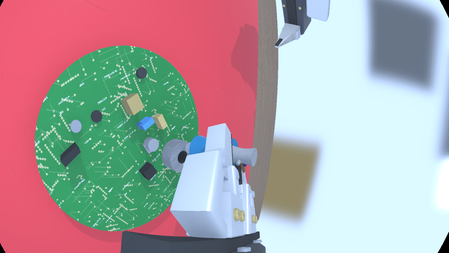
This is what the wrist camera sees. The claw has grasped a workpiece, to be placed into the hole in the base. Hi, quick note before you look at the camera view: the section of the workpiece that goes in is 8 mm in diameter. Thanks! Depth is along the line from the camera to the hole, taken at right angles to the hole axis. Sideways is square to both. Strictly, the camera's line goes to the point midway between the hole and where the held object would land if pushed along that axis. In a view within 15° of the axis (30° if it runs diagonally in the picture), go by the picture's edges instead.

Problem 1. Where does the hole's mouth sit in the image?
[182, 157]
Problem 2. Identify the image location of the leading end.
[188, 147]
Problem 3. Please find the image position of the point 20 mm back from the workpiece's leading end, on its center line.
[213, 151]
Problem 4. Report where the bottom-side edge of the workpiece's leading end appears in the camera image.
[187, 152]
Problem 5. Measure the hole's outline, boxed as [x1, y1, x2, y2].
[177, 150, 187, 163]
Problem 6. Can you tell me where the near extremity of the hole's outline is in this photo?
[178, 155]
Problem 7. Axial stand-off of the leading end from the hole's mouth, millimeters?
1 mm
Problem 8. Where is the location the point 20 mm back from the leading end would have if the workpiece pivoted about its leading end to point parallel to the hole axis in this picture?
[212, 154]
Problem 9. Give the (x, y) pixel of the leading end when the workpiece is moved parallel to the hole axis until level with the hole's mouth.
[187, 147]
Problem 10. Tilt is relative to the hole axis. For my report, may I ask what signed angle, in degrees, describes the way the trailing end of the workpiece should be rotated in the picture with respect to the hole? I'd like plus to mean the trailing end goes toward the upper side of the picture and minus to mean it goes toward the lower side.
-6°
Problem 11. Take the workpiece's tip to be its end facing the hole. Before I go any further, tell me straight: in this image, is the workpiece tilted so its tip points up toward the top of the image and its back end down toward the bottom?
No
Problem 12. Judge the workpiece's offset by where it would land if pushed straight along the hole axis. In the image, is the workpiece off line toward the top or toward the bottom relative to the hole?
Toward the top
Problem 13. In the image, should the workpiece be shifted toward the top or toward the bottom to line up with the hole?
Toward the bottom
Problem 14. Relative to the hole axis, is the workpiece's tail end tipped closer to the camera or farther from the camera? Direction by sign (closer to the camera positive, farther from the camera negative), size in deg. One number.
0
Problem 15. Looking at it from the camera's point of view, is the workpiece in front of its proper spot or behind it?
behind
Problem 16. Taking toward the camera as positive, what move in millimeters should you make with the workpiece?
2 mm
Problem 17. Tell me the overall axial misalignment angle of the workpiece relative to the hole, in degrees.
6
